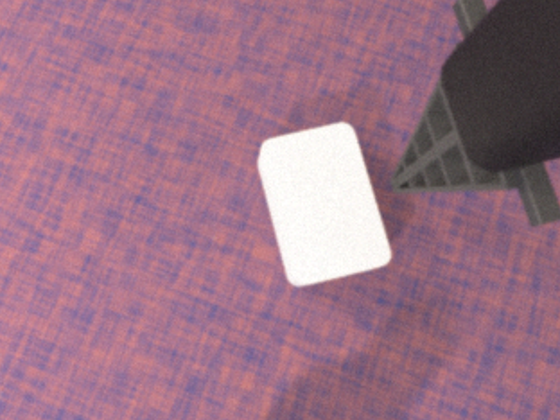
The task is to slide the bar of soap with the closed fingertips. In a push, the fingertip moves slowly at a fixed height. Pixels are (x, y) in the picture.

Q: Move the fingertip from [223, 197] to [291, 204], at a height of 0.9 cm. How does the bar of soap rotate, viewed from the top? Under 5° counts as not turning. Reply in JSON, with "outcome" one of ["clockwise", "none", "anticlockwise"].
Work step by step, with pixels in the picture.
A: In the picture, it goes mostly right.
The center of mass is at [320, 205].
The push's line passes through the center of mass.
Pushing right, through the center of mass, slides it with almost no turn.
Answer: {"outcome": "none"}
